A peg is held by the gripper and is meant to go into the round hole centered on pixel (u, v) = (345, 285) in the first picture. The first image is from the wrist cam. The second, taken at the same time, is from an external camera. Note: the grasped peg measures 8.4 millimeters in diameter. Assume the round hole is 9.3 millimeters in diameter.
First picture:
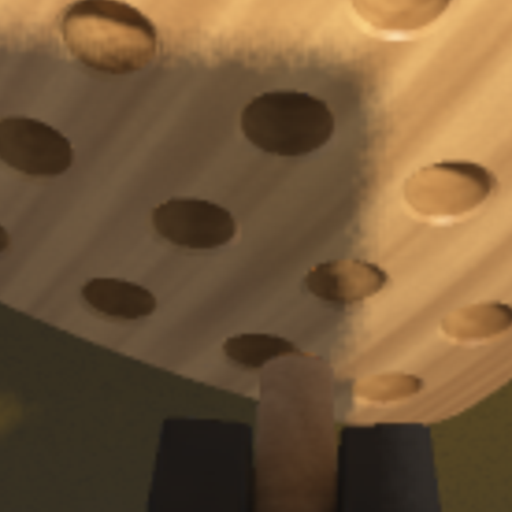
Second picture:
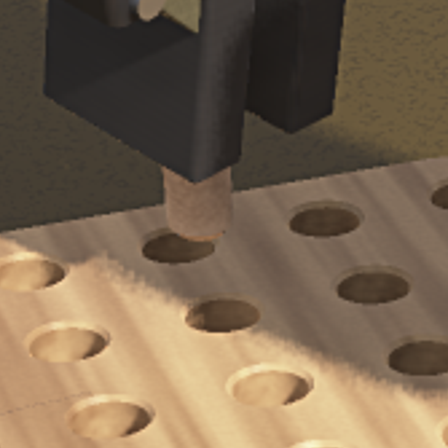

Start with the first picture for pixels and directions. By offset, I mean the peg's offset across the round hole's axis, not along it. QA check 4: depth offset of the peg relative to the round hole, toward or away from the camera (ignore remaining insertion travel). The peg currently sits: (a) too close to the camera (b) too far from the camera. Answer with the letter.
b
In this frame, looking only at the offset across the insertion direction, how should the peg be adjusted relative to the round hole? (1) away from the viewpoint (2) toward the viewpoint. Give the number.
2
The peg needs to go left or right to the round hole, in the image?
Right
